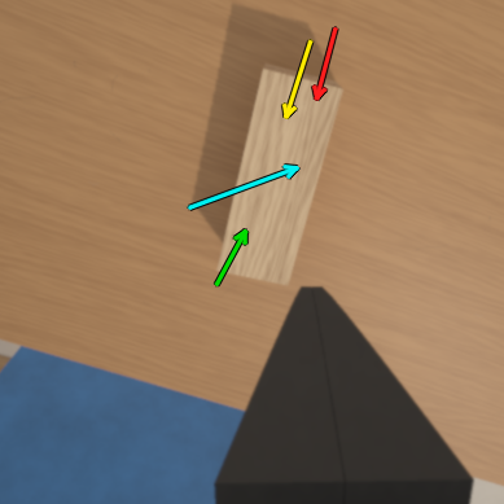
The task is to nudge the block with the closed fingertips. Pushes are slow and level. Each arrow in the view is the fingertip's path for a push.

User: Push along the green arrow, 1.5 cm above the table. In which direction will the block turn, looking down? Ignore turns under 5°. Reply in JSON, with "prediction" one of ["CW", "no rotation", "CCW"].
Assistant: {"prediction": "no rotation"}
